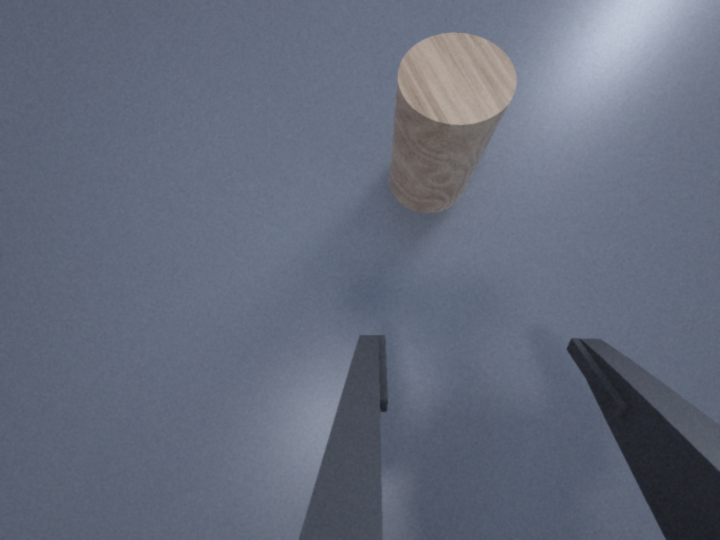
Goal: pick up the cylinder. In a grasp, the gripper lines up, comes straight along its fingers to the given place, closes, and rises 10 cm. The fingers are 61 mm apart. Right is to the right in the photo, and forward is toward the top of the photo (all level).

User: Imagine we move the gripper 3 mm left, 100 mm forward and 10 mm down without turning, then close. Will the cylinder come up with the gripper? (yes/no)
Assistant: yes
